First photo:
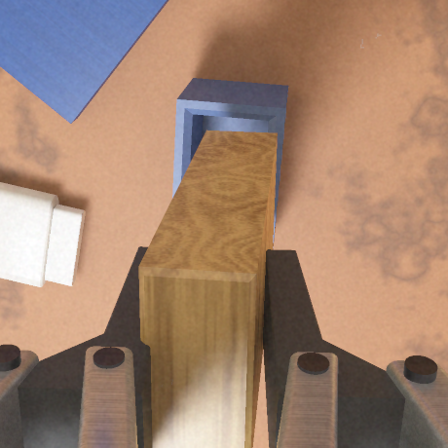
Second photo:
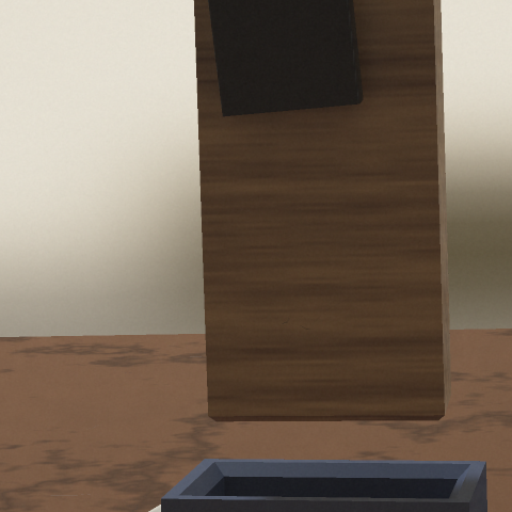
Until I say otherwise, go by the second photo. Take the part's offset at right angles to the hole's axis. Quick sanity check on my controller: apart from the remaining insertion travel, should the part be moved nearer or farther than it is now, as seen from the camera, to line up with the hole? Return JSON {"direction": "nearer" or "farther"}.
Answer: {"direction": "farther"}
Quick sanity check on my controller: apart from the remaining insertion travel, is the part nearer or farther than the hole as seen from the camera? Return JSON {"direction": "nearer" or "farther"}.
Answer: {"direction": "nearer"}
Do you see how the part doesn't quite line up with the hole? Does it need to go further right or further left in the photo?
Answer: It needs to go further left.
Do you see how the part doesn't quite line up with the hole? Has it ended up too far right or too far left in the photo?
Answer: It's ended up too far right.
